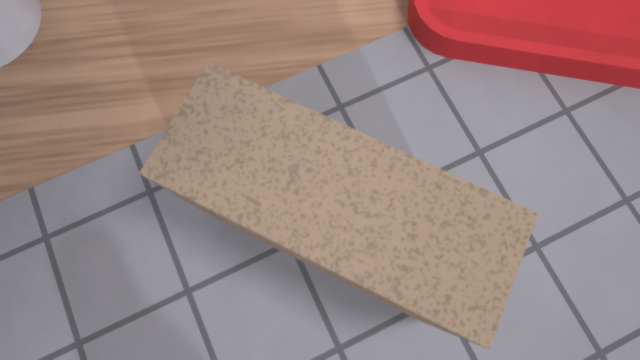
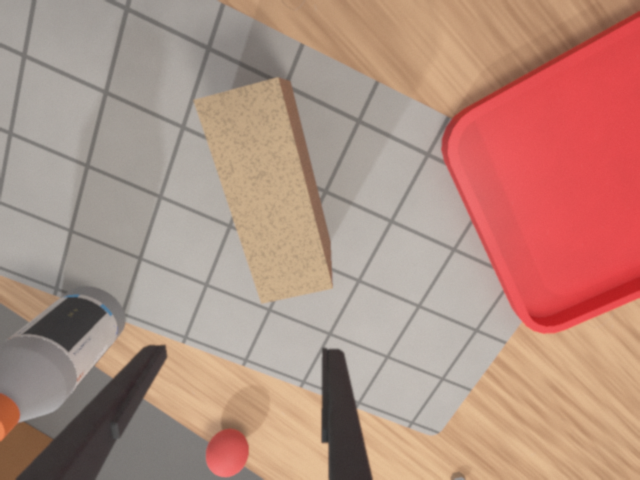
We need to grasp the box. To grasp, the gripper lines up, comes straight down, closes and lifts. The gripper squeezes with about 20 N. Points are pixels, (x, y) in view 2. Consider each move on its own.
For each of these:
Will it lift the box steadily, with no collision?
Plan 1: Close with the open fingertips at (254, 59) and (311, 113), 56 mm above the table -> No.
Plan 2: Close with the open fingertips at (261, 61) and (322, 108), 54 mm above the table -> No.
